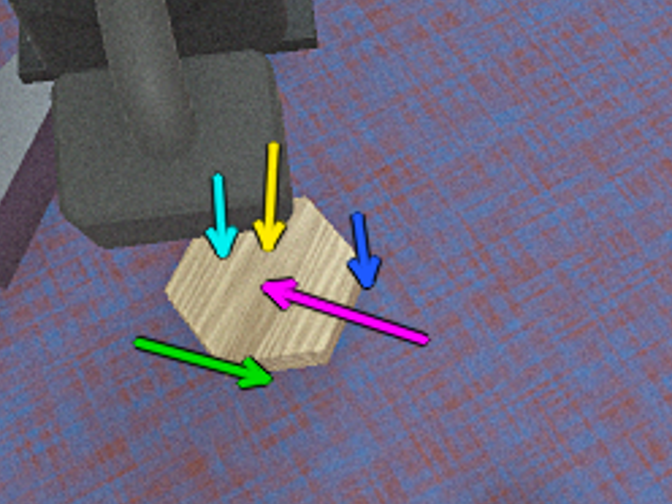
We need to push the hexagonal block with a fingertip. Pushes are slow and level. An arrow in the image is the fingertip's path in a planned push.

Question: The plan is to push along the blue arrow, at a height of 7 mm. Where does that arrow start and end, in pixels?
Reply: From (357, 216) to (367, 283)

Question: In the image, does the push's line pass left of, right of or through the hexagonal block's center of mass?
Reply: Right of it

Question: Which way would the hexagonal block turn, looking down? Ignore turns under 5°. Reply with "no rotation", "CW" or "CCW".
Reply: CW
